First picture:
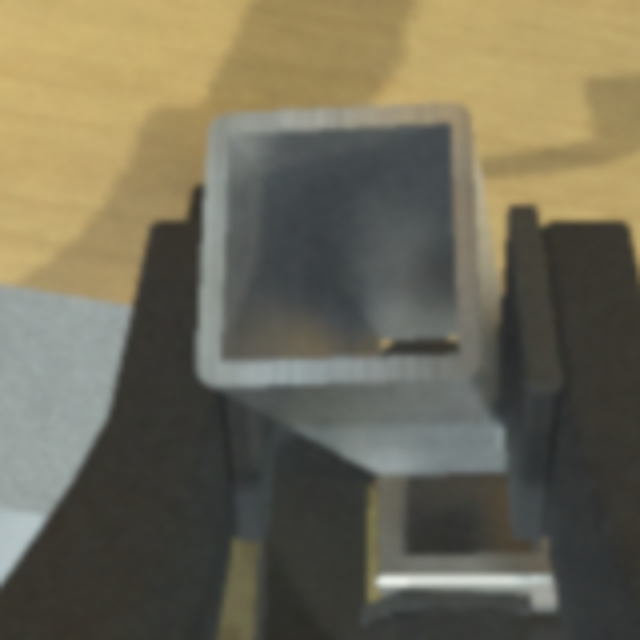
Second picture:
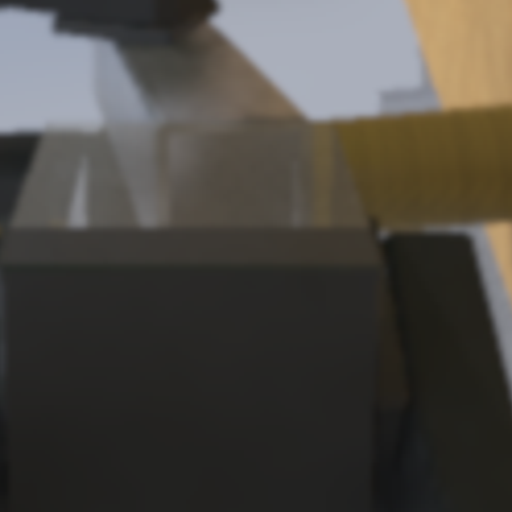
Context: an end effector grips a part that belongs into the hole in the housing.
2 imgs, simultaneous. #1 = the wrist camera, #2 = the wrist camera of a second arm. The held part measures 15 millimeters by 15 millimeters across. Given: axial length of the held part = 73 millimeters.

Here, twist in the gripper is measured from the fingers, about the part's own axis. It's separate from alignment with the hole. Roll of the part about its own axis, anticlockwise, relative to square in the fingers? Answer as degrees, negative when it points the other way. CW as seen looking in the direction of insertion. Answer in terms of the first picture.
1
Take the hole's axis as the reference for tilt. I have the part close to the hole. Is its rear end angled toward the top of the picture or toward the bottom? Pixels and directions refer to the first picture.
Bottom
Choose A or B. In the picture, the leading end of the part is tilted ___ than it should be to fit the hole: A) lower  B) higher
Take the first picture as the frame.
B
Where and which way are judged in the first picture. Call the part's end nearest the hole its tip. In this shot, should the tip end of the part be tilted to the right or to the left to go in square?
It should be tilted to the left.
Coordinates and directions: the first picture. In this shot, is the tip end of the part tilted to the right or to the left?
It's tilted to the right.
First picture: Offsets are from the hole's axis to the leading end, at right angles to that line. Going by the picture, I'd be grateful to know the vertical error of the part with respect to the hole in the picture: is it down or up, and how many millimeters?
Up, 4.3 mm
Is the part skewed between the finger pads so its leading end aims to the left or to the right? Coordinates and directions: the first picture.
right
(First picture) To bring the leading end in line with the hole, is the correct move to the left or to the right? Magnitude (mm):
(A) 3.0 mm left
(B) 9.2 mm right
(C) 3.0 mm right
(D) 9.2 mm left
C
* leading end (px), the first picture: (441, 398)
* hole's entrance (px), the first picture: (469, 481)
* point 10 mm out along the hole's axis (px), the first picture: (470, 461)
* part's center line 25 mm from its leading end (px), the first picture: (419, 365)
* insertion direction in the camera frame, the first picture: [0.04, 0.54, 0.84]
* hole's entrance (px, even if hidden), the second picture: (189, 253)
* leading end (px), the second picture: (235, 196)
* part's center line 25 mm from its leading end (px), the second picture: (194, 130)
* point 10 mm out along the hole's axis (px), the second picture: (189, 205)
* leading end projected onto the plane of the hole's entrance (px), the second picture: (244, 289)
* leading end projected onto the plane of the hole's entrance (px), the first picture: (443, 444)
